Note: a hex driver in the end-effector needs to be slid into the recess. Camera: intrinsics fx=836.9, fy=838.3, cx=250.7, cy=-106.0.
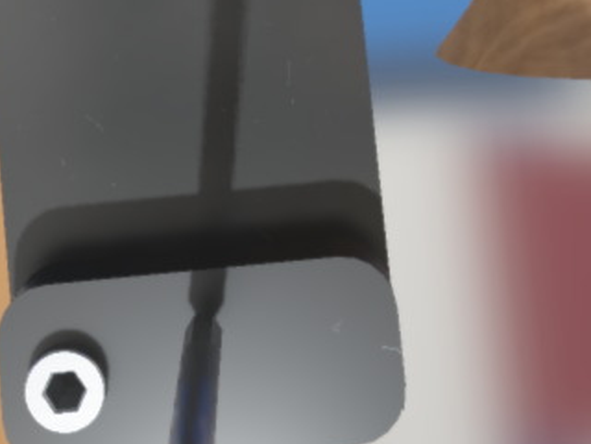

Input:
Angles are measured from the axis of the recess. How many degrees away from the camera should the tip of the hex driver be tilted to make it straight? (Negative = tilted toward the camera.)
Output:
2°

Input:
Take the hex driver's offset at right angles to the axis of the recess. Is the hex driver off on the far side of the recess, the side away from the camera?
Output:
No

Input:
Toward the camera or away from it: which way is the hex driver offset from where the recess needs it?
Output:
Toward

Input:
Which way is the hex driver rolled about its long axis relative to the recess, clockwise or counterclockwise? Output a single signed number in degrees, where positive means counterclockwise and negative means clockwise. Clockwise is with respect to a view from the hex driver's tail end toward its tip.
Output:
-6

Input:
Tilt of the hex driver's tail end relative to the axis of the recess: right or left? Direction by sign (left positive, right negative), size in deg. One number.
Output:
-2

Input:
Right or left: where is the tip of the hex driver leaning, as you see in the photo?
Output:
left

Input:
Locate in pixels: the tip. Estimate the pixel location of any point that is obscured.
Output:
[204, 328]

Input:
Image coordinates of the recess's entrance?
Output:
[64, 392]

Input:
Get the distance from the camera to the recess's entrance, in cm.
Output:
17.7 cm

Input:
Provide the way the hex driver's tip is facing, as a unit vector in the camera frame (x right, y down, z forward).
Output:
[0.00, 0.00, 1.00]

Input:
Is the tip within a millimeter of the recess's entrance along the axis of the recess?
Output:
yes

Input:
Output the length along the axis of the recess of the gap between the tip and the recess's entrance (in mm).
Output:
0.3 mm

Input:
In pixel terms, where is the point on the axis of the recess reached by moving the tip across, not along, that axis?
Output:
[64, 393]

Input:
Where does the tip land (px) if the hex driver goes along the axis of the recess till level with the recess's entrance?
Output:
[204, 328]

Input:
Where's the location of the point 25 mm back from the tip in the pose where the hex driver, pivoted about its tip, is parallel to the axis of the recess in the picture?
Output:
[191, 407]
